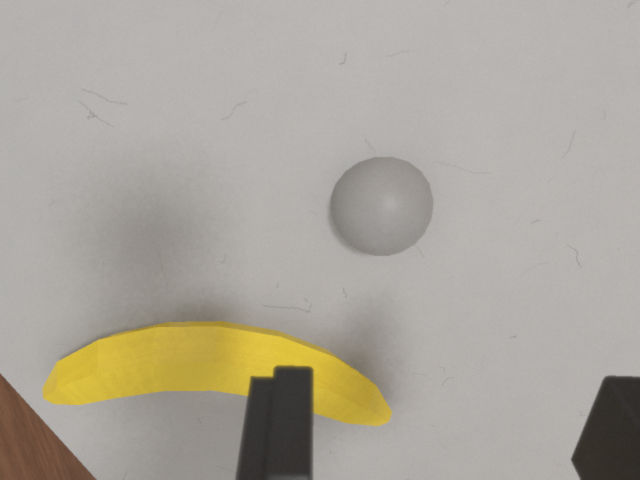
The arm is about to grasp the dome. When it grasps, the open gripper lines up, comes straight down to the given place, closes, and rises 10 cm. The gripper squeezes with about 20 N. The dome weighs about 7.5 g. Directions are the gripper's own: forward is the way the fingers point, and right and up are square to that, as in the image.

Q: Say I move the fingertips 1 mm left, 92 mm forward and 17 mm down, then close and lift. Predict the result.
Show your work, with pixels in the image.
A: Open fingertips: [308, 239] and [449, 244]
Their height above the table: 14 mm
Way in: clear.
The fingers overlap it by 4 mm from their tips.
They meet a corner or a slope.
That's too steep for friction to hold.
Answer: It slips out of the fingers as they lift.
